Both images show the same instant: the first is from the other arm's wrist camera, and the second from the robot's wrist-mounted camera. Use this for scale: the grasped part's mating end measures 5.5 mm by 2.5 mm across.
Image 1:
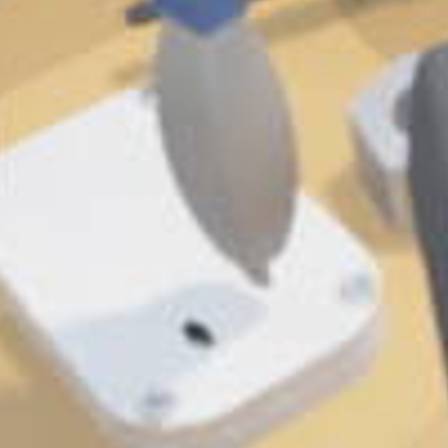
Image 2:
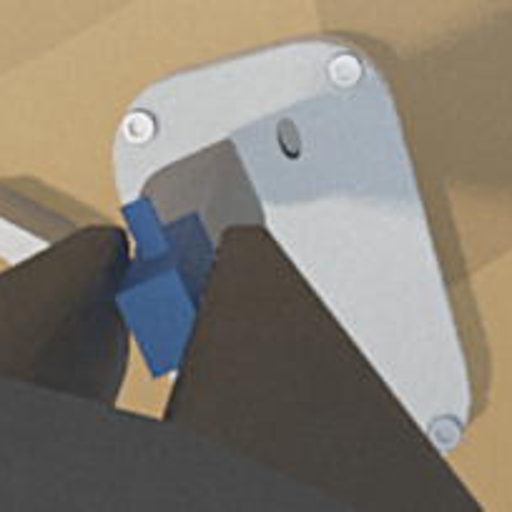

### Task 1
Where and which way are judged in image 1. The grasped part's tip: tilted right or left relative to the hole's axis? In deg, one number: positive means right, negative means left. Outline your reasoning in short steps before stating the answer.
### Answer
Tip at (257, 278)
30 mm back along its center line: (221, 105)
If it were straight, that would be at (221, 105)
The difference has a component of 0.0 px left
At about 8.35 px/mm, that's 0.0 / 8.35 = 0.0 mm
Its back end leans asin(0.0 / 30) = 0° that way
So: 0
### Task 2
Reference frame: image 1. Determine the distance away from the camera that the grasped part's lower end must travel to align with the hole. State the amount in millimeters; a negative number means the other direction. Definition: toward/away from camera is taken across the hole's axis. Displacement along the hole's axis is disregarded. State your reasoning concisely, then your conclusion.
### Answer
Image 1: tip at (257, 278), hole at (198, 334)
Image 2: tip at (220, 164), hole at (289, 138)
Let g be the gap along the axis, d the offset away from image 1's camera, and s the offset to the right in image 1
s ≈ 9.3 mm
In image 1 it looks 5.3 mm out along the axis: 0.69 g + 0.73 d - 0.02 s = 5.3
In image 2 it looks 5.0 mm out along the axis: 0.22 g + 0.97 d + 0.03 s = 5.0
Solving: g = 3.7 mm, d = 4.0 mm
So: -4.0
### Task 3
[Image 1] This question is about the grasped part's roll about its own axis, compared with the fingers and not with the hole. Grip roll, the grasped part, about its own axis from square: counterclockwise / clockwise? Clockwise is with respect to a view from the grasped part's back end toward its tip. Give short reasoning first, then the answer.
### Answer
Across its tip, its midline runs from (250, 283) to (264, 273)
Square in the fingers, that would run from (248, 281) to (266, 275)
So it's rolled about 24° counterclockwise
So: counterclockwise
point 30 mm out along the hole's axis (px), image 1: (155, 166)
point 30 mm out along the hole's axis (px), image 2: (280, 193)
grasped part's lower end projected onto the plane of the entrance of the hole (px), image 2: (222, 158)
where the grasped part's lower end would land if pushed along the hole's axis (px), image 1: (261, 297)
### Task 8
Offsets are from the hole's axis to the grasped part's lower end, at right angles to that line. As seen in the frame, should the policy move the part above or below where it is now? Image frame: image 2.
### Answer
Above
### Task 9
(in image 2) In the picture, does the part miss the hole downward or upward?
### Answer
It misses downward in the picture.
